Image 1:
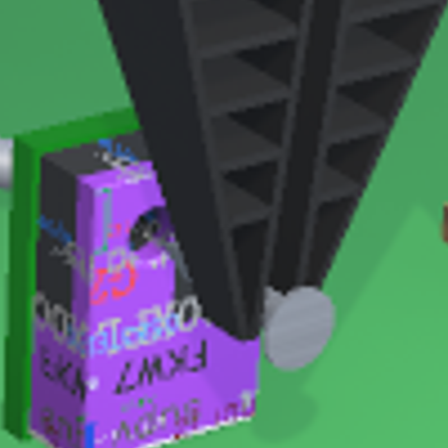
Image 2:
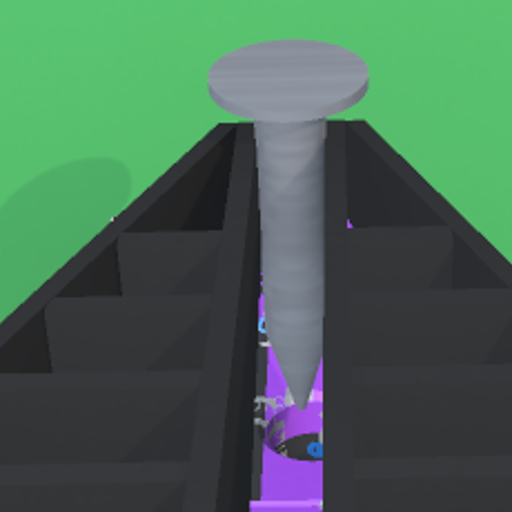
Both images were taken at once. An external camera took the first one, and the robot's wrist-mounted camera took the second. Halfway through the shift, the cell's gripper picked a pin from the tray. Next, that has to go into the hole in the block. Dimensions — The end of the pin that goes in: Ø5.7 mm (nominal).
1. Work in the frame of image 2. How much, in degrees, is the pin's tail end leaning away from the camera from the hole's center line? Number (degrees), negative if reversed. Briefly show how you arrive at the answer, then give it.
Tip at [301, 407]
30 mm back along its center line: [289, 101]
If it were straight, that would be at [289, 101]
The difference has a component of 0.0 px nearer to the camera
At about 5.83 px/mm, that's 0.0 / 5.83 = 0.0 mm
Its tail end leans asin(0.0 / 30) = 0° that way
Answer: 0

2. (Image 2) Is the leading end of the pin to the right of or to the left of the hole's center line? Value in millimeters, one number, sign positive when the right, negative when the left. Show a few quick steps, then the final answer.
Tip at [301, 407], hole at [313, 424]
Gap along the axis ≈ 1.2 mm
Pushed straight in, it lands at [301, 418]
Its miss has a component of 11.4 px to the left
Scale that way ≈ 11.31 px/mm
Offset = 11.4 / 11.31 = 1.0 mm
Answer: -1.0

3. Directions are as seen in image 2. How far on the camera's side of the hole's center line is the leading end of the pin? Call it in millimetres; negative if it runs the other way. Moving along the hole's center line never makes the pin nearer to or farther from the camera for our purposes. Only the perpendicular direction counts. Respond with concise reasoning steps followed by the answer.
Image 2: tip at [301, 407], hole at [313, 424]
Image 1: tip at [164, 243], hole at [153, 236]
Let g be the gap along the axis, d the offset away from image 2's camera, and s the offset to the right in image 2
s ≈ -1.0 mm
In image 2 it looks 1.6 mm out along the axis: 0.78 g + 0.62 d = 1.6
In image 1 it looks 0.1 mm across the axis (down is positive): 0.77 d + 0.64 s = 0.1
Solving: g = 1.3 mm, d = 1.0 mm
Answer: -1.0
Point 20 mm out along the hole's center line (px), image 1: [236, 288]
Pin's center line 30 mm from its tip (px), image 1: [289, 323]
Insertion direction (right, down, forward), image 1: [-0.63, -0.44, 0.64]
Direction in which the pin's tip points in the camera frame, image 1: [-0.63, -0.44, 0.64]
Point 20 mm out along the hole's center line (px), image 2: [306, 230]
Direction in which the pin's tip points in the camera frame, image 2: [0.02, 0.85, 0.52]
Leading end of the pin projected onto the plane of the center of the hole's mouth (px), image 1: [159, 240]

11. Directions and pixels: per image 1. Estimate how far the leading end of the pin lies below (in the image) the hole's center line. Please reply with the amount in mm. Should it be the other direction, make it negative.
+0.1
